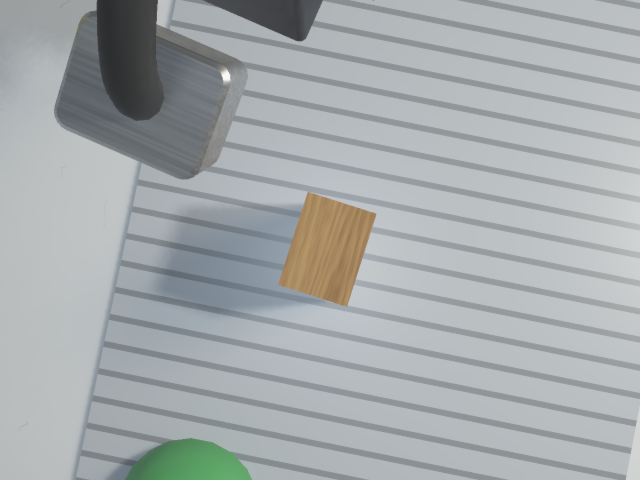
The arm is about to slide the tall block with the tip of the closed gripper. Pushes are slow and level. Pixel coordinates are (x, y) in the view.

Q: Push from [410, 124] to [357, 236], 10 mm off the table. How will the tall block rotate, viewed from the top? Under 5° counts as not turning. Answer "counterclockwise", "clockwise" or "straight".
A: clockwise
